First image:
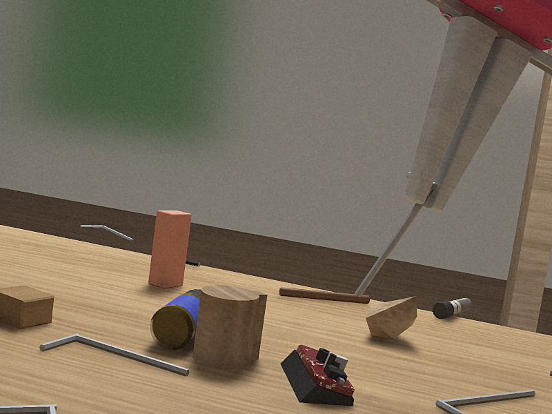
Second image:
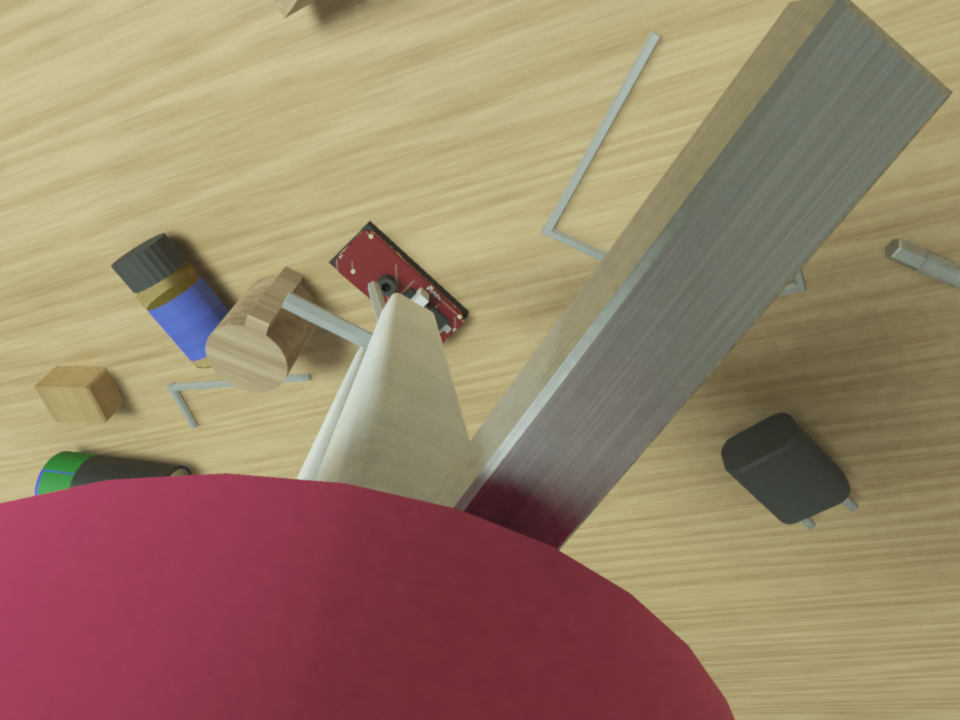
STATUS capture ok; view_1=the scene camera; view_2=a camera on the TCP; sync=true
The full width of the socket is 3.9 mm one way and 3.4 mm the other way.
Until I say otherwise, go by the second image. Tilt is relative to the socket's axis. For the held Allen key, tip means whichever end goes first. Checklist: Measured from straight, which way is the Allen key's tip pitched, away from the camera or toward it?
The tip is pitched 10° away from the camera.

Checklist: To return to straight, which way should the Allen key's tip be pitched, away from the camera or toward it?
The tip should be pitched 10° toward the camera.

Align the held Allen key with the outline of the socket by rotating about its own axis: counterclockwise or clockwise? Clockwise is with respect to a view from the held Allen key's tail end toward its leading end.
clockwise

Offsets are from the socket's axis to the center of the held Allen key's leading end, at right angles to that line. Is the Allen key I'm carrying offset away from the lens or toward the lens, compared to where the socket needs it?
It's offset toward the lens.

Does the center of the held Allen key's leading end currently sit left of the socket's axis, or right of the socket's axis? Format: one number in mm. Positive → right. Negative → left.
-4

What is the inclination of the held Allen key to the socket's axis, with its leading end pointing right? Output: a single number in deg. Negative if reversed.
-7

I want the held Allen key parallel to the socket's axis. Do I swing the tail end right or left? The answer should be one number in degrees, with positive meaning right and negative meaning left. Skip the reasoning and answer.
-7

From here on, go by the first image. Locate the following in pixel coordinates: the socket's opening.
[325, 350]

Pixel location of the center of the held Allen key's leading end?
[357, 295]

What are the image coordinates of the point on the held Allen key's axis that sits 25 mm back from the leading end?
[384, 255]

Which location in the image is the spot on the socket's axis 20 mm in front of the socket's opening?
[341, 314]

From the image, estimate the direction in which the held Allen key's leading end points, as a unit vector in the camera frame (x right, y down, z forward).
[-0.56, 0.83, 0.04]

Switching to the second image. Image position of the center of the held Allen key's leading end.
[373, 286]

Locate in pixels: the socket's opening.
[386, 287]

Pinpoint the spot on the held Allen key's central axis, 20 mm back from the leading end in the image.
[377, 301]

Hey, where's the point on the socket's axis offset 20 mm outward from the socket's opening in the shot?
[381, 307]

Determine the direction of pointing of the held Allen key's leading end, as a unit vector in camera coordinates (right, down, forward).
[-0.22, -0.31, 0.93]

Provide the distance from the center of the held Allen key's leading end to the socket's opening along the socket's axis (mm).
31

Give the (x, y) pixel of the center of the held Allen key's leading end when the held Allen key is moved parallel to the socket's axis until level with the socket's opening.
[381, 257]

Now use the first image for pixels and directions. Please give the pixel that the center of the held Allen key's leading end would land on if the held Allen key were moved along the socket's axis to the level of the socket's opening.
[334, 349]
